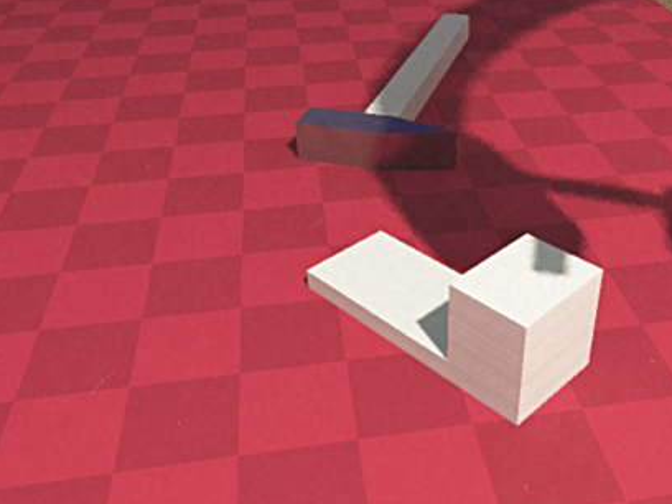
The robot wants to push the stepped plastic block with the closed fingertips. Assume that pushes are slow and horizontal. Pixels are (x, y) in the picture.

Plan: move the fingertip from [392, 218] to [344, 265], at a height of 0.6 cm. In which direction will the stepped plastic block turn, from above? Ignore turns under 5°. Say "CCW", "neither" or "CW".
CCW
